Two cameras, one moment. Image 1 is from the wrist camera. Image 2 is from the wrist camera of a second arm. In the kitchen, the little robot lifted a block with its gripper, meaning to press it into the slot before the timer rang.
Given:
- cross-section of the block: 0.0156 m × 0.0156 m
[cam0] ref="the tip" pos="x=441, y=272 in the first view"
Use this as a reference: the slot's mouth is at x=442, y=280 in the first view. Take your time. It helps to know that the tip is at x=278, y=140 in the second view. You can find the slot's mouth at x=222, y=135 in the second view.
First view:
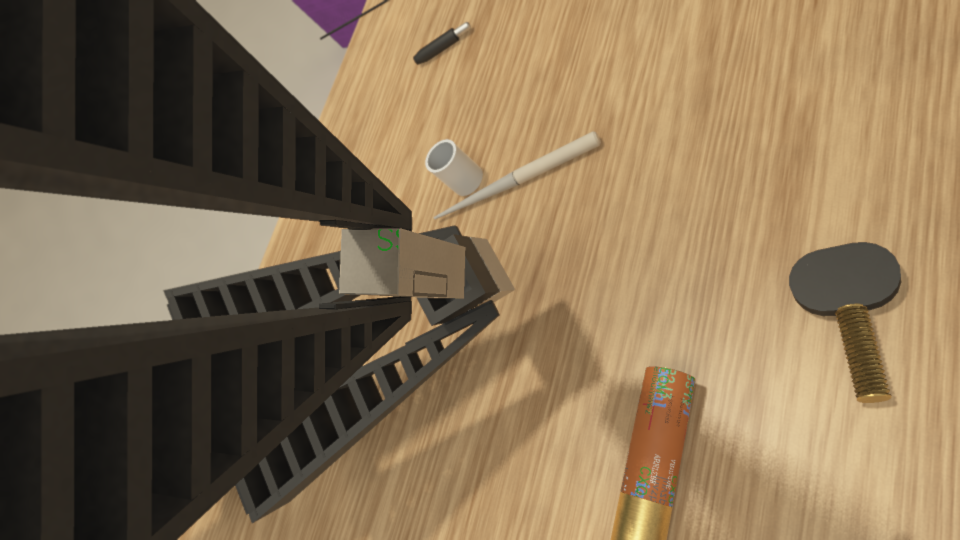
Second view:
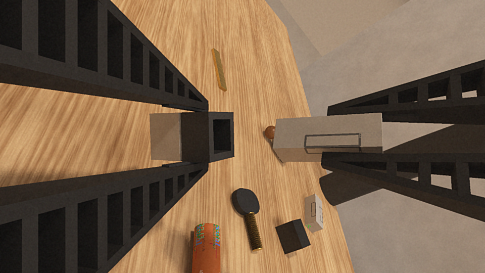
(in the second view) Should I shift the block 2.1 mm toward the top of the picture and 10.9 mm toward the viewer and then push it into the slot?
Not yet. Swing the block's tail end 2 degrees toward the bottom of the picture and 3 degrees toward the viewer, pivoting on its tip. Twist it 31 degrees anticlockwise, as seen from its tail end. Then make that move, and push it straight in.

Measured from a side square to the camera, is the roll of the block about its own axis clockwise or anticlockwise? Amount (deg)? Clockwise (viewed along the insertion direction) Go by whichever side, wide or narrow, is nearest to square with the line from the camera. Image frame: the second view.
27 degrees clockwise
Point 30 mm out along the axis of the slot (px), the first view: x=403, y=282
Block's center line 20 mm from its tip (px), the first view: x=414, y=268
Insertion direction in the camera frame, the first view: [0.34, 0.00, 0.94]
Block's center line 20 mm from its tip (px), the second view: x=320, y=139
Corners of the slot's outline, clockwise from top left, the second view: x=213, y=119, x=230, y=119, x=230, y=150, x=213, y=154
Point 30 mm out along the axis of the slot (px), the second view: x=279, y=136
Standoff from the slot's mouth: 25.5 mm
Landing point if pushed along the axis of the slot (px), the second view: x=233, y=140
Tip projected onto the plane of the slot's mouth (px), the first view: x=470, y=272
